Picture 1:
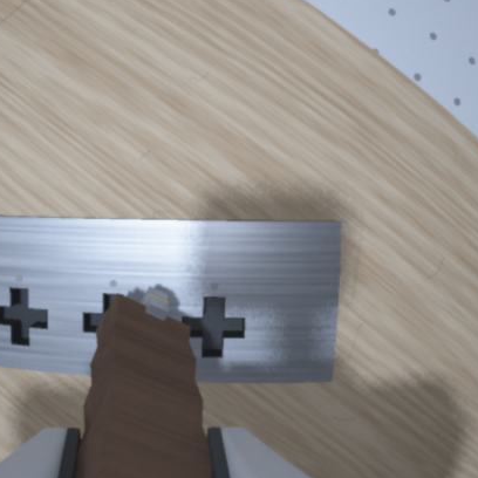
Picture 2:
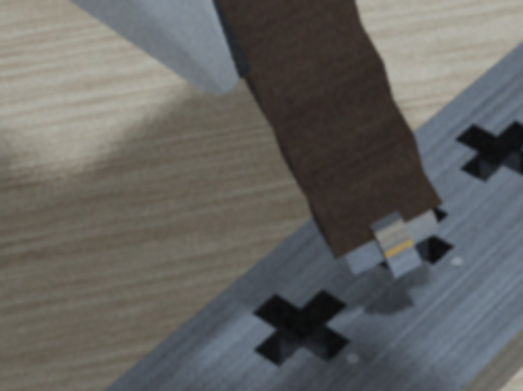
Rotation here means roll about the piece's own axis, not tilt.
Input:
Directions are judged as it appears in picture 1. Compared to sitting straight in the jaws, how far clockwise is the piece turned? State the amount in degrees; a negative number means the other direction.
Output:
28
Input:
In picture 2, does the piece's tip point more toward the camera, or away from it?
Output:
Away
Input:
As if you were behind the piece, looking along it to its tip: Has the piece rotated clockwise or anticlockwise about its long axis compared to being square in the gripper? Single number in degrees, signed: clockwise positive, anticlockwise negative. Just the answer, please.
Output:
28
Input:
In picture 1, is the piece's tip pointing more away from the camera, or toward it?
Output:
Away
